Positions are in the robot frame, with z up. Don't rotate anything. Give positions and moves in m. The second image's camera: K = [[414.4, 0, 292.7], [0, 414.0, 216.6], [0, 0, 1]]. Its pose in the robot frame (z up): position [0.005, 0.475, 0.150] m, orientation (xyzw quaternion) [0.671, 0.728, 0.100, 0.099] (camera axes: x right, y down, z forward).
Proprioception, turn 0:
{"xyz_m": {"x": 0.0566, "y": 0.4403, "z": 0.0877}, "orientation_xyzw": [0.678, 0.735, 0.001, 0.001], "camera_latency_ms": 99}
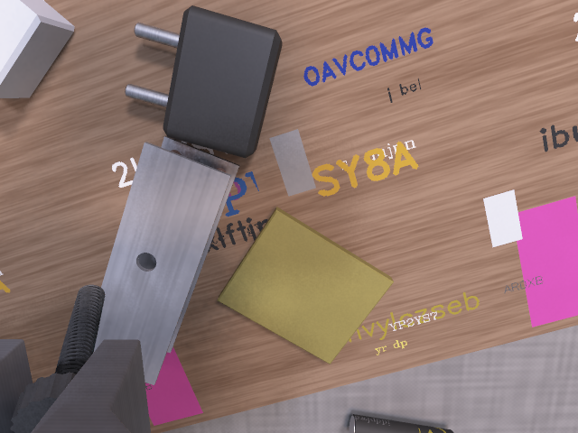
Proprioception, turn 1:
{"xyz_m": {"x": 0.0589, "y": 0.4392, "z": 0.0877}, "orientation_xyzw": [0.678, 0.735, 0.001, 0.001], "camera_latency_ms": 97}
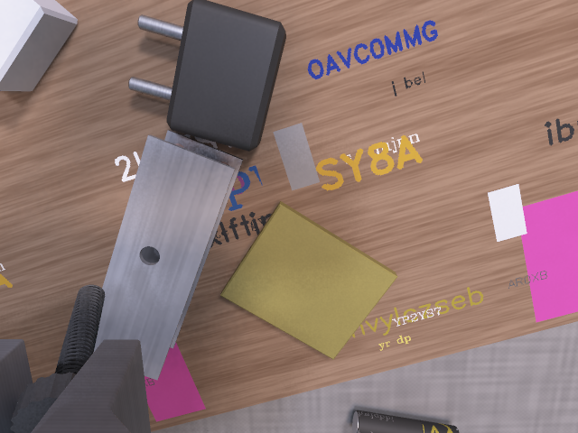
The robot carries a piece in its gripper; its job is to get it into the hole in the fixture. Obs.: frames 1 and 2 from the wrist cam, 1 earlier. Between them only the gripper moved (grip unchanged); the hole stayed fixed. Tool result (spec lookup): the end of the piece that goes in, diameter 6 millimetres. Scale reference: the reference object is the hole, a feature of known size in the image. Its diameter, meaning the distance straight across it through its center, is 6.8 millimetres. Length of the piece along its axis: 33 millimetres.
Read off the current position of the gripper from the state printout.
{"x": 0.0589, "y": 0.4392, "z": 0.0877}

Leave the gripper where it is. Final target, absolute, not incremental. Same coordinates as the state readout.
{"x": 0.0589, "y": 0.4392, "z": 0.0877}

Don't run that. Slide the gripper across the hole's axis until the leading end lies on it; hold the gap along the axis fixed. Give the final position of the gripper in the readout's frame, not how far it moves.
{"x": 0.0654, "y": 0.4389, "z": 0.0877}

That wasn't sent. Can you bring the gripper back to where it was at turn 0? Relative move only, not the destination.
{"x": -0.0023, "y": 0.0011, "z": 0.0000}

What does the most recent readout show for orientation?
[0.678, 0.735, 0.001, 0.001]
